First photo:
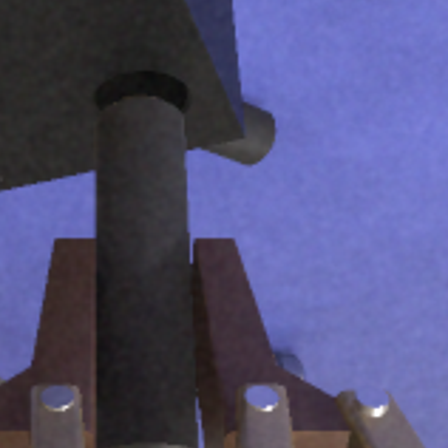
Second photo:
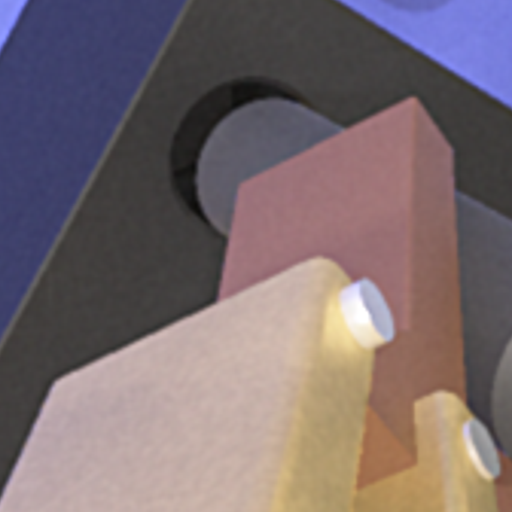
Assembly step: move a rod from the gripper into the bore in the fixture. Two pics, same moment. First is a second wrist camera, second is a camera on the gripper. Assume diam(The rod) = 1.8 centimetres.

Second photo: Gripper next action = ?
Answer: It's lined up and straight, so push it straight in.
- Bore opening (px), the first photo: [141, 102]
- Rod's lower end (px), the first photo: [139, 115]
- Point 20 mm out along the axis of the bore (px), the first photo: [144, 187]
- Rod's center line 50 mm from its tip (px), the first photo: [144, 348]
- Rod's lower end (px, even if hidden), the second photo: [260, 168]
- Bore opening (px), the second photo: [249, 159]
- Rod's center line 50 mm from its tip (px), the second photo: [468, 305]
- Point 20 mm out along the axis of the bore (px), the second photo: [315, 203]
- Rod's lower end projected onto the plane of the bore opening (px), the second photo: [250, 161]
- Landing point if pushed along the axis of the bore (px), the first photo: [139, 102]
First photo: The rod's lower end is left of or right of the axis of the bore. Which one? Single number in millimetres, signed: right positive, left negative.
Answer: 0
